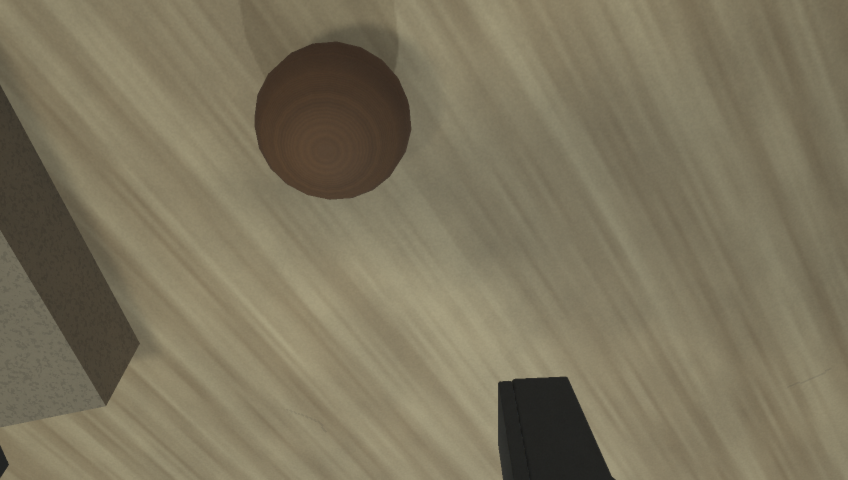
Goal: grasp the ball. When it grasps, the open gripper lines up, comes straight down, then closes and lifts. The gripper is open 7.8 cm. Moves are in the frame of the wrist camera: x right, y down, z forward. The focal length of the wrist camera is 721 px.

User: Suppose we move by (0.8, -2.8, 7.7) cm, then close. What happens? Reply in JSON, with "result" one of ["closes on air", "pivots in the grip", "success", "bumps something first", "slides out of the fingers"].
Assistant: {"result": "closes on air"}

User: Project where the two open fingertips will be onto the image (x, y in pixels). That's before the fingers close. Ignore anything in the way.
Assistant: (202, 250) and (499, 236)

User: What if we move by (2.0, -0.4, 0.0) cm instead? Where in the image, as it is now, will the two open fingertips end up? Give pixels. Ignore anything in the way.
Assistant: (128, 405) and (629, 383)

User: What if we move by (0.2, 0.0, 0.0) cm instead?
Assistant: (13, 433) and (513, 411)

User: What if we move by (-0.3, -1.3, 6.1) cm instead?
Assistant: (133, 312) and (457, 298)

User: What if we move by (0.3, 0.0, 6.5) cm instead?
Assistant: (166, 362) and (483, 348)
